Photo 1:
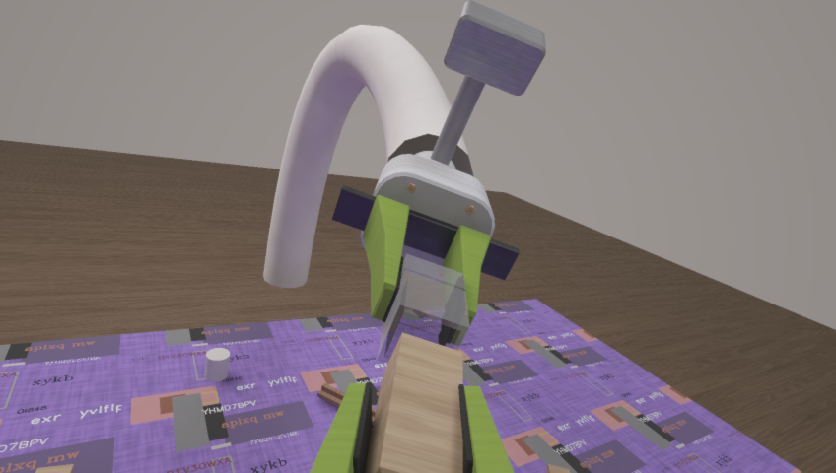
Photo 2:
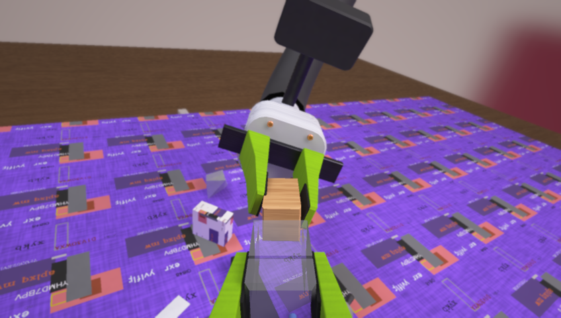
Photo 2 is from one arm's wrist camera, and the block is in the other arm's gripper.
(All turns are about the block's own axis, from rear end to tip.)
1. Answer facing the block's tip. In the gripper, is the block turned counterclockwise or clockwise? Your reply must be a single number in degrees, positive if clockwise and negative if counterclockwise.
-18
